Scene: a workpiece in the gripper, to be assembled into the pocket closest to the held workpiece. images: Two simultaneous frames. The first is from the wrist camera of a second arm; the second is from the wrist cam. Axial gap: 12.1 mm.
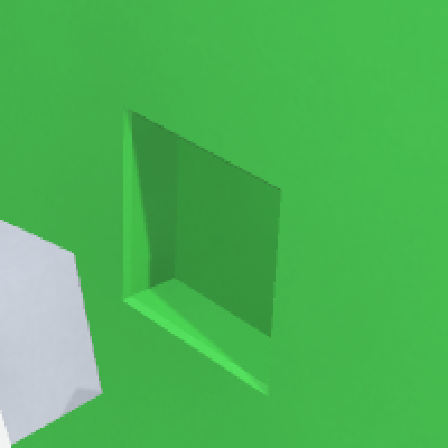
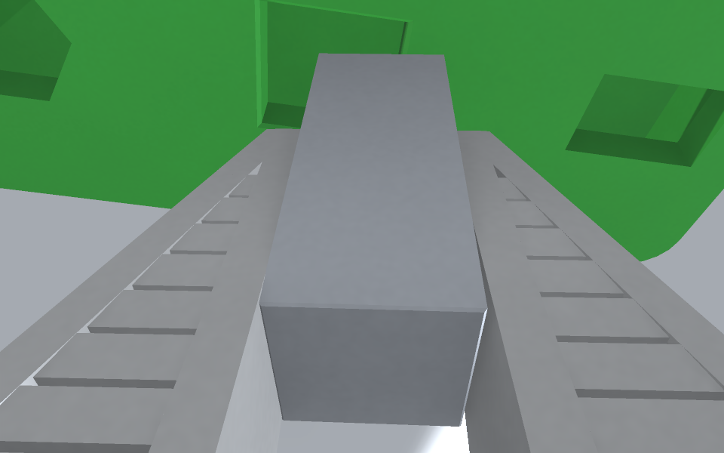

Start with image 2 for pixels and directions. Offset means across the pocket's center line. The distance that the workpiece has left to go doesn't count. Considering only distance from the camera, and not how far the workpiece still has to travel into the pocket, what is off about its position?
It is too close to the camera

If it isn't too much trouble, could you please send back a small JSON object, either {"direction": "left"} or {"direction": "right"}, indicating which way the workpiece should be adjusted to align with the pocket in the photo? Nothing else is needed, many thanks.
{"direction": "left"}

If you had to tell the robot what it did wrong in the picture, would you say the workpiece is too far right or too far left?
I'd say it's too far right.

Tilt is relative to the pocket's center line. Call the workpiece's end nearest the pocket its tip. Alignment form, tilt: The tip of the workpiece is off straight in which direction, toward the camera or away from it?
The tip is off straight by 6° away from the camera.

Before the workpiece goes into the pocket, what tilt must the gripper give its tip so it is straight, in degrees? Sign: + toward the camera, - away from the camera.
+6°

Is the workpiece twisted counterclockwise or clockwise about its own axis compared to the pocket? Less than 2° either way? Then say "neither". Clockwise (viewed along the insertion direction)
Counterclockwise

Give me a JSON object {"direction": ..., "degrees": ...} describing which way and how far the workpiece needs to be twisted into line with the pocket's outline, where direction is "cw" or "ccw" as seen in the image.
{"direction": "cw", "degrees": 8}

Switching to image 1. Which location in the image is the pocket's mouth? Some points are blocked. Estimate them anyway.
[194, 250]

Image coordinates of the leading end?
[42, 300]

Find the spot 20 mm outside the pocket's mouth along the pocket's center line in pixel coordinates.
[16, 321]

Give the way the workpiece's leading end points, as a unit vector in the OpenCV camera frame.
[0.77, -0.42, 0.48]

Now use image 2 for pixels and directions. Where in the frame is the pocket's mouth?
[328, 78]

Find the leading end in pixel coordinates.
[380, 109]

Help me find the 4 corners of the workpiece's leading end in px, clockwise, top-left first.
[319, 52], [443, 54], [433, 158], [325, 156]

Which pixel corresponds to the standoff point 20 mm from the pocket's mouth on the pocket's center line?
[313, 169]

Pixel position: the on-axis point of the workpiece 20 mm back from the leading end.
[376, 210]

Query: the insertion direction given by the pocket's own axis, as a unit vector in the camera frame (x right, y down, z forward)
[0.05, -0.73, 0.68]

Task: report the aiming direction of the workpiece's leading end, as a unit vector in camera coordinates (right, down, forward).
[0.04, -0.66, 0.75]

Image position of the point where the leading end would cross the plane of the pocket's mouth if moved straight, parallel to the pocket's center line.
[382, 59]

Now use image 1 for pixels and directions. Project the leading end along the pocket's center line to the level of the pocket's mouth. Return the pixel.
[143, 259]

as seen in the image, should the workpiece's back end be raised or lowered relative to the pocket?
it should be raised.

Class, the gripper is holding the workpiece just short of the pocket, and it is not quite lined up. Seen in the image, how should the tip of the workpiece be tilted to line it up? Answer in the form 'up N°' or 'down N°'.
down 5°
